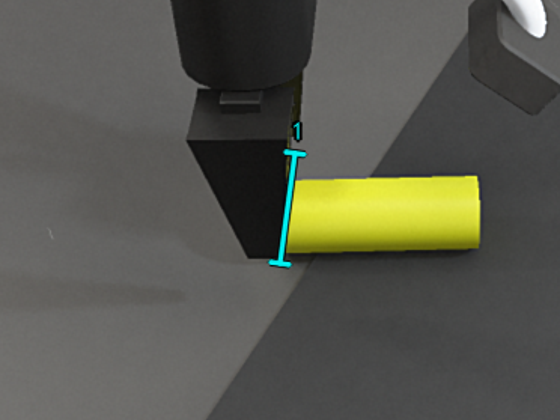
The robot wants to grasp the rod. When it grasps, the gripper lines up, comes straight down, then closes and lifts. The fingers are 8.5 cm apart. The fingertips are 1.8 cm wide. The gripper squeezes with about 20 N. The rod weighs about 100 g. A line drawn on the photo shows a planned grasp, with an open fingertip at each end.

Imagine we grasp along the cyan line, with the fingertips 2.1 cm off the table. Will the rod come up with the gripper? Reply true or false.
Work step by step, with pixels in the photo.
Open fingertips: (279, 263) and (295, 153)
Way in: clear.
The fingers overlap it by 1.6 cm from their tips.
Width at the pads: 3.7 cm
Once gripped, the pads press on it about 10° from head-on.
Weight: about 100 g
Center of mass: (377, 214), 4.7 cm horizontally from the middle of where it's gripped
The pads can hold that.
Answer: true
